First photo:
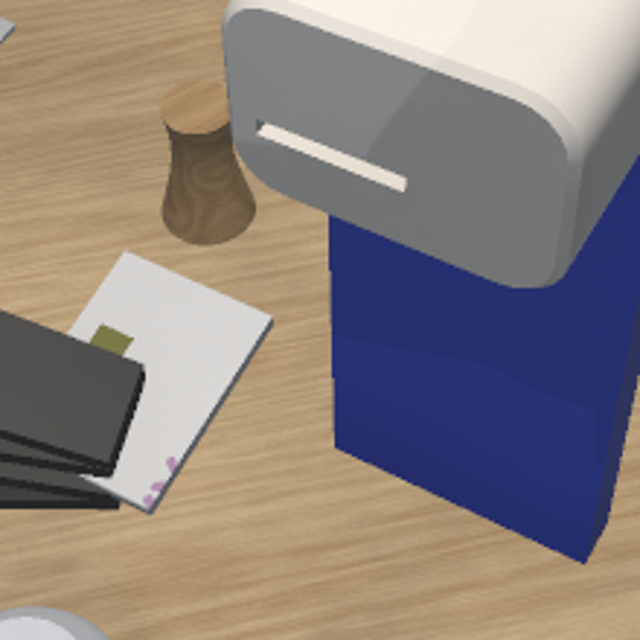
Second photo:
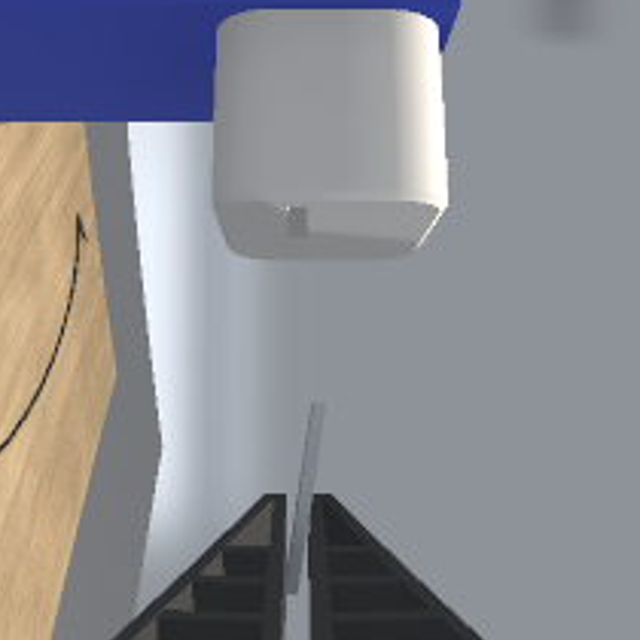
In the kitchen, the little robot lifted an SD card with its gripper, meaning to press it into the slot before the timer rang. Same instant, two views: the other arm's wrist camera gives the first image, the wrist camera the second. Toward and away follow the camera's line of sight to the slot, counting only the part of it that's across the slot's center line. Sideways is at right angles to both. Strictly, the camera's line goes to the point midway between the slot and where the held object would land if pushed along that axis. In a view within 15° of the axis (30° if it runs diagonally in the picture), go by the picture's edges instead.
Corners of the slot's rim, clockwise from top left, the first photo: (255, 118), (405, 177), (404, 192), (256, 134)
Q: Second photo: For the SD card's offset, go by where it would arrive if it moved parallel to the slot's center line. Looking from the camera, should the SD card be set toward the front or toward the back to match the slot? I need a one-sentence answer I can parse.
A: It should be set toward the back.
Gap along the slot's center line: 32.6 mm
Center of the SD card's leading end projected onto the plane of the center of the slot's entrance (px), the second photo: (317, 221)
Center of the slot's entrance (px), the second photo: (296, 223)
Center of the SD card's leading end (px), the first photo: (199, 285)
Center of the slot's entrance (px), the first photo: (329, 155)
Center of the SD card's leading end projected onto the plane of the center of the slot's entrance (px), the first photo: (316, 133)
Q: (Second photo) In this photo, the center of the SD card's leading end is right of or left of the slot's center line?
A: Right
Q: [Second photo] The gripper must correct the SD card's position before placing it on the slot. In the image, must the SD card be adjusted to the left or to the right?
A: To the left
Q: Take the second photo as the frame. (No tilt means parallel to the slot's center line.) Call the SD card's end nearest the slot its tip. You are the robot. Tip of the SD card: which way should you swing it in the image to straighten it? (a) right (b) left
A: b
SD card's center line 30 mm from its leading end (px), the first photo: (81, 462)
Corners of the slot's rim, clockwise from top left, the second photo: (287, 207), (306, 207), (305, 238), (288, 238)
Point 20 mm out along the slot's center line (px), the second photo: (296, 332)
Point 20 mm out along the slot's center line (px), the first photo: (260, 246)
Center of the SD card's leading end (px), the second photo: (318, 403)
